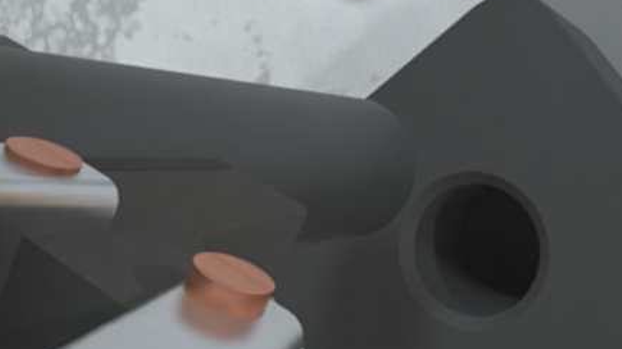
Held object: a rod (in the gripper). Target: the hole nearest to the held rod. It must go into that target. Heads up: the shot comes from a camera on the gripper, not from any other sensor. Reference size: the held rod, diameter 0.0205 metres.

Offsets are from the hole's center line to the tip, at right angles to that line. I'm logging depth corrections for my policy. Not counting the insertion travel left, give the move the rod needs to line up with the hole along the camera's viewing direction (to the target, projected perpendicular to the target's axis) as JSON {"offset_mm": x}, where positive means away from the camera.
{"offset_mm": -10.2}
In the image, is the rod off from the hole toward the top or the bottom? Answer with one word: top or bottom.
top
